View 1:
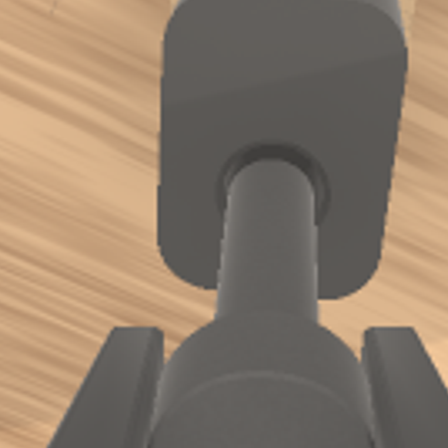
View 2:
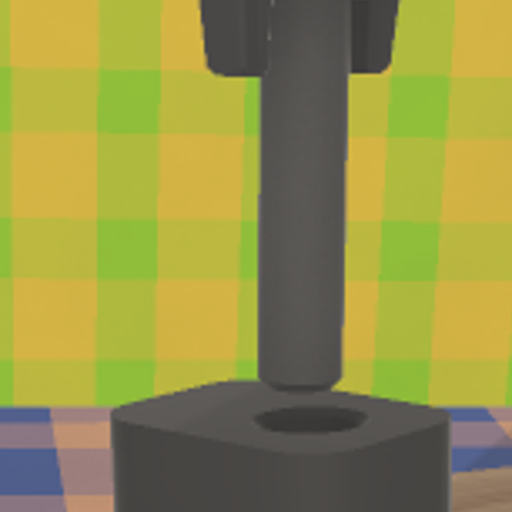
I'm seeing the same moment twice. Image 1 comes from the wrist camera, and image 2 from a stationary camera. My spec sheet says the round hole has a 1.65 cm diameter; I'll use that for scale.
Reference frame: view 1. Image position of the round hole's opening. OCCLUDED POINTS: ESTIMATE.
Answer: (272, 195)
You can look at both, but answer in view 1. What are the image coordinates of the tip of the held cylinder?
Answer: (271, 196)
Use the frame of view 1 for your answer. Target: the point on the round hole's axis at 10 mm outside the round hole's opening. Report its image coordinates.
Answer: (269, 219)
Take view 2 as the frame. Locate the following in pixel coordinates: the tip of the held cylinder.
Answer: (299, 386)
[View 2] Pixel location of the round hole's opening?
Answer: (310, 419)
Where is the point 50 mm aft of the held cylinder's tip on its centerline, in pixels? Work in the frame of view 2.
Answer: (304, 63)
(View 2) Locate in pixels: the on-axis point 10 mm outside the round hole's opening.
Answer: (309, 358)
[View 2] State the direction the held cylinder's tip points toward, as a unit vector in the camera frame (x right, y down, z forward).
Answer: [-0.01, 0.95, 0.31]
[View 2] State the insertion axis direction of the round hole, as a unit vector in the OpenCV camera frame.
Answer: [0.03, 0.94, 0.33]
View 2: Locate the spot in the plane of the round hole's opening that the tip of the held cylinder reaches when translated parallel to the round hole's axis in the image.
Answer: (300, 418)
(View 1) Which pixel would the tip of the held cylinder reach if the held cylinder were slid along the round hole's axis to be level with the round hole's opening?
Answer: (272, 183)
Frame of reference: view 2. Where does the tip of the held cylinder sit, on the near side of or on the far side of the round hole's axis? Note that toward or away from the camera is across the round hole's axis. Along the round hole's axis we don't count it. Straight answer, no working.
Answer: Far side
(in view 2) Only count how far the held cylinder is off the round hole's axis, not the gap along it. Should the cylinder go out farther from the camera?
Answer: No
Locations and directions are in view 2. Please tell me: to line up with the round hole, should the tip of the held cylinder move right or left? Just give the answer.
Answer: Right
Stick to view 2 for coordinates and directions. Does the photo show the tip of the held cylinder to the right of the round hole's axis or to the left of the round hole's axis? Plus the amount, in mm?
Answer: Left, 2 mm
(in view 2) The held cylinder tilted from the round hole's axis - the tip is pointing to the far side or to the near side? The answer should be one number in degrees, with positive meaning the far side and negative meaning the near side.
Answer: -1
